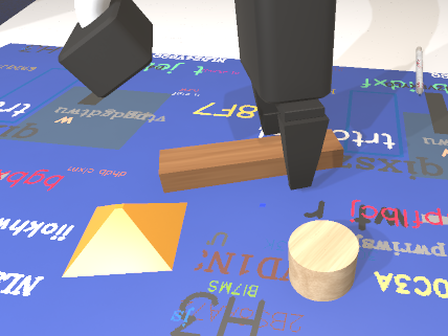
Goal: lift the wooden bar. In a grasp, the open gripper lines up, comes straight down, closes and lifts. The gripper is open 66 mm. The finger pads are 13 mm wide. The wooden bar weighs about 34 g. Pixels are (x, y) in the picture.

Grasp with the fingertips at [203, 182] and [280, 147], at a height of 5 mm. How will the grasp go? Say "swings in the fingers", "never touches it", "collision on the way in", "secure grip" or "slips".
collision on the way in
